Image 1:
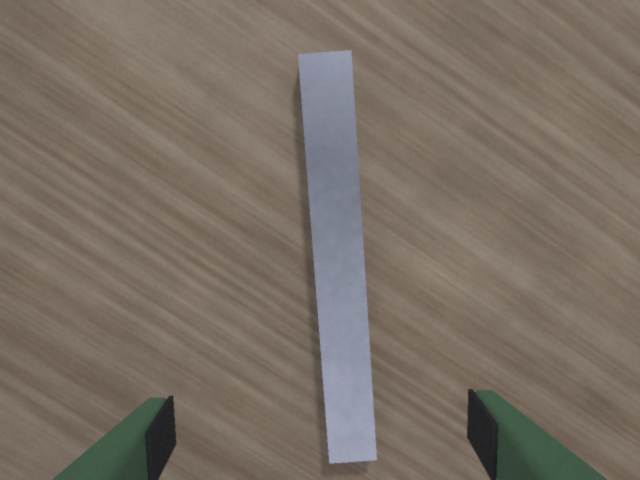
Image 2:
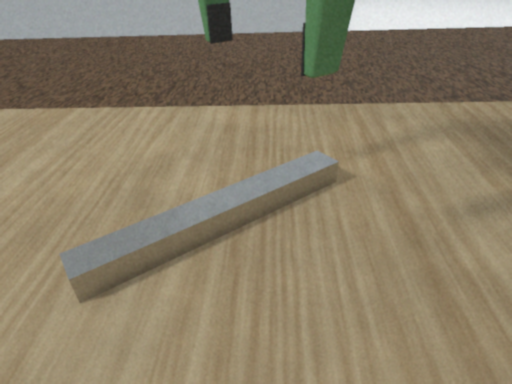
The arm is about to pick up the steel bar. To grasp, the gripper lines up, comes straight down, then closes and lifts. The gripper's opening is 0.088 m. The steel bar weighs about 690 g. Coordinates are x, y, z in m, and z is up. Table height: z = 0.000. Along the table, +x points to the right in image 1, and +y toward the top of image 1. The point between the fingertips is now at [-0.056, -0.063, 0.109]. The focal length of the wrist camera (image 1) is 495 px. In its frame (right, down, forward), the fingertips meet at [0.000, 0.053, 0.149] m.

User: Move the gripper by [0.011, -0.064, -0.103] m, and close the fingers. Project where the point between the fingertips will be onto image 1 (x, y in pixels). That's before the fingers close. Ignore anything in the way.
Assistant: [339, 434]

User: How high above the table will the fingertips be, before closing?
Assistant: 0.006 m

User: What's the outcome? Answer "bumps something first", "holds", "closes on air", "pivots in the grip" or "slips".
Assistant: pivots in the grip

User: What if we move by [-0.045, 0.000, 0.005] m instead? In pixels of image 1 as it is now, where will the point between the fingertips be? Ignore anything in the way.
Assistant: [165, 425]

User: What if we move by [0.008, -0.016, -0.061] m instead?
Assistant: [338, 381]

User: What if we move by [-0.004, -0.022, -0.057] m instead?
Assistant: [311, 399]

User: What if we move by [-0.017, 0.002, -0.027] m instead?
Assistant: [271, 373]

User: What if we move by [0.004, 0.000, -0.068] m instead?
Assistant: [329, 340]

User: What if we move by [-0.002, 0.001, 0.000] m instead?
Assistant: [314, 414]
